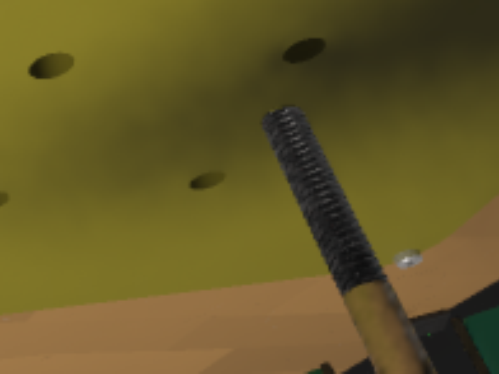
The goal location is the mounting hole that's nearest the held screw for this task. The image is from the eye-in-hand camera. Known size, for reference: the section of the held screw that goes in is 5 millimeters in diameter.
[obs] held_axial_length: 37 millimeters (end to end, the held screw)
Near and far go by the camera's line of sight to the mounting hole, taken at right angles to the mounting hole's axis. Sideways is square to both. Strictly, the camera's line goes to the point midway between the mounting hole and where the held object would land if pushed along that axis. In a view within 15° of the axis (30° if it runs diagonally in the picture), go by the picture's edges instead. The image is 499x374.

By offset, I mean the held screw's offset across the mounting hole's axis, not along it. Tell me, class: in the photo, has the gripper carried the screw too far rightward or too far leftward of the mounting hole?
It has carried it too far leftward.
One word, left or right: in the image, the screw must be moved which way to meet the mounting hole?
right
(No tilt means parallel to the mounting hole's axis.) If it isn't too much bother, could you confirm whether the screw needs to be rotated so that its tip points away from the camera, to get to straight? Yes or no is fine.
No
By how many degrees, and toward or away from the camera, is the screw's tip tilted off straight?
7 degrees, away from the camera.
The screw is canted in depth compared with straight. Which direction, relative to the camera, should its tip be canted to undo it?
Toward the camera
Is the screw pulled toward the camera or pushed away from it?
pulled
